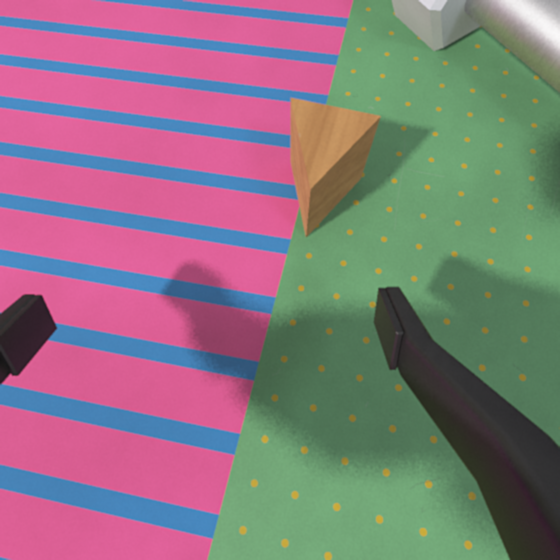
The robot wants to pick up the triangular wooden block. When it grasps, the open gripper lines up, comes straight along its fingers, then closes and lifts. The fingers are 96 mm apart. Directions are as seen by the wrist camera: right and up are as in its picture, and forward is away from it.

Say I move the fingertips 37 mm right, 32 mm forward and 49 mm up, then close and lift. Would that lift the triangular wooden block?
Yes

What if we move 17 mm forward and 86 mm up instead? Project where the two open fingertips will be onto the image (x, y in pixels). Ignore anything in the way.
(81, 56) and (362, 46)

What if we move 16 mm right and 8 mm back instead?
(91, 313) and (444, 307)

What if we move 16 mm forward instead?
(80, 307) and (363, 301)
